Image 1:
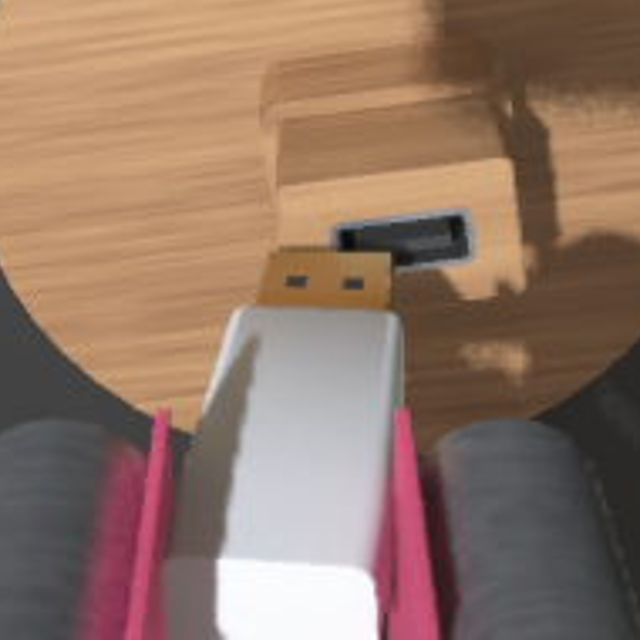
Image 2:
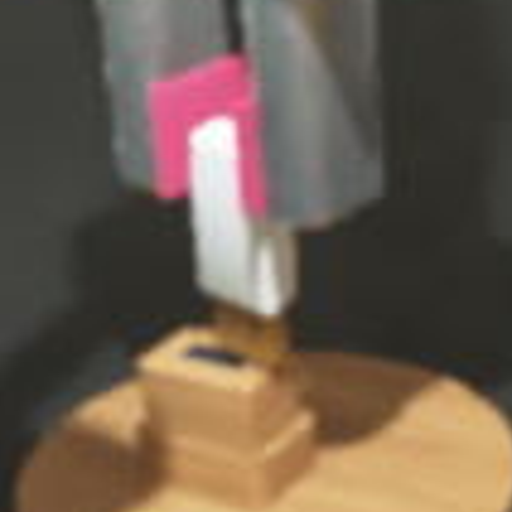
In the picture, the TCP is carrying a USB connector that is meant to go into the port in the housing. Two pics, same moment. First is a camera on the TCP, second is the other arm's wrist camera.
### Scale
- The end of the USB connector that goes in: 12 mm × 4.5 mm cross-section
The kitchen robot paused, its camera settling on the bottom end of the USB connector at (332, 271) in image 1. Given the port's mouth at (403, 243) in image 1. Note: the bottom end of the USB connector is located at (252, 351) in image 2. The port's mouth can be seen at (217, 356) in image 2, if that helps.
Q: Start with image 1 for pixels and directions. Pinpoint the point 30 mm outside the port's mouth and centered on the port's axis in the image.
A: (439, 493)
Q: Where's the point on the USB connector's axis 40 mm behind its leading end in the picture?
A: (268, 609)
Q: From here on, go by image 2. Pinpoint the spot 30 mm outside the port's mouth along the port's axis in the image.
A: (200, 192)
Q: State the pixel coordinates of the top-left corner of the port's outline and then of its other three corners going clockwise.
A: (178, 355), (195, 343), (255, 357), (239, 369)
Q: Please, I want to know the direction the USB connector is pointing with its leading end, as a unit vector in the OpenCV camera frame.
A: [0.05, 0.78, 0.62]
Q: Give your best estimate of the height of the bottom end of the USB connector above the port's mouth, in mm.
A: 2.4 mm
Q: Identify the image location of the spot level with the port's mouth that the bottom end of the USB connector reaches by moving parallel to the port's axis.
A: (253, 363)
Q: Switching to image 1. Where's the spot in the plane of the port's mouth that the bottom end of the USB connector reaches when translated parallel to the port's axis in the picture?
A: (331, 256)
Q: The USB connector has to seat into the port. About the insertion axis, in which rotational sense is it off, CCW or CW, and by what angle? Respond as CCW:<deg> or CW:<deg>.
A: CW:5
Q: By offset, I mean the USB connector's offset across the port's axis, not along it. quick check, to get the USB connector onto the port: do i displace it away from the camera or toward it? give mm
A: toward the camera, 0.8 mm
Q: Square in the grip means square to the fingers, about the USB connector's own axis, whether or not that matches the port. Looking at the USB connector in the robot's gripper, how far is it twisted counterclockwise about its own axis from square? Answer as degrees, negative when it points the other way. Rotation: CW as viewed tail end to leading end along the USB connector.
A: 3
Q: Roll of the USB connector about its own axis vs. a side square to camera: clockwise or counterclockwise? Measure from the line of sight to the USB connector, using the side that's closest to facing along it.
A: counterclockwise
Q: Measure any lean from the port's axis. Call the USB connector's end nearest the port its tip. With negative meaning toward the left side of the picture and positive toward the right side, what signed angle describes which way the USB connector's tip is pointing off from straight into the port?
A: +7°
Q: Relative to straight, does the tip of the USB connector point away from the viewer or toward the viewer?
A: away
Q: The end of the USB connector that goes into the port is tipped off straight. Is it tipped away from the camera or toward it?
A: away
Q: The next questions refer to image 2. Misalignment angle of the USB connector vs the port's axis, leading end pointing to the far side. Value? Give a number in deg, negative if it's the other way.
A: 10
